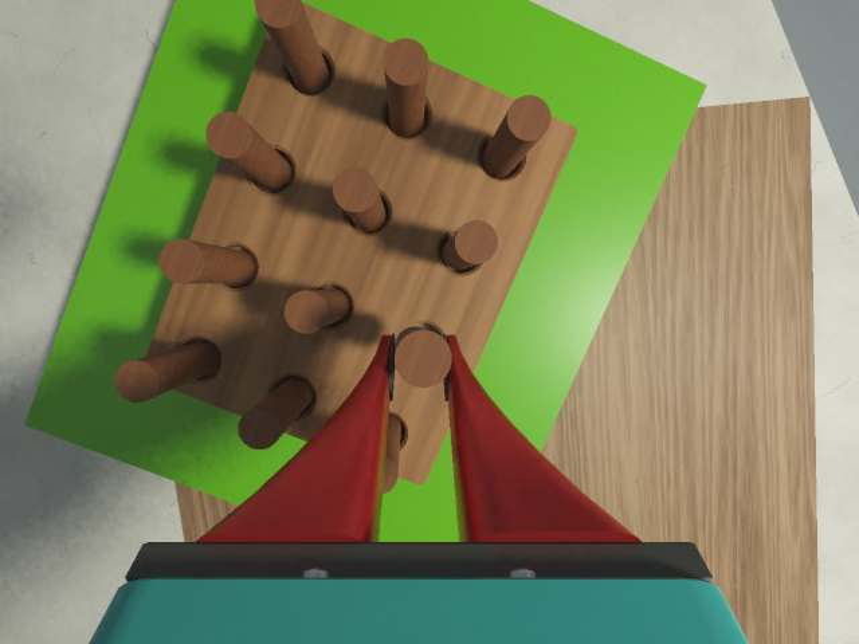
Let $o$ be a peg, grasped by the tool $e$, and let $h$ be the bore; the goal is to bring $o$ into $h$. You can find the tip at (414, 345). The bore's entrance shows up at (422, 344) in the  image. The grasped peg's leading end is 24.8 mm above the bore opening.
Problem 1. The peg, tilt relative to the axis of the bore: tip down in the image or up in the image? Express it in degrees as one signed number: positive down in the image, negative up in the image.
5

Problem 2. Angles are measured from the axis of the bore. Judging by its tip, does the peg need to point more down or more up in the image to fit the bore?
up
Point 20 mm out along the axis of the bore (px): (423, 352)
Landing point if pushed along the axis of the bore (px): (413, 336)

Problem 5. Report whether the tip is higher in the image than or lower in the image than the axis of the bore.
Higher

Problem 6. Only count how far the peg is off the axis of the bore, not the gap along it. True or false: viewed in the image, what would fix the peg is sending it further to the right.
True
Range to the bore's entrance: 16.9 cm
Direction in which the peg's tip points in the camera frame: [-0.06, 0.01, 1.00]
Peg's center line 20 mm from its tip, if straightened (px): (415, 355)
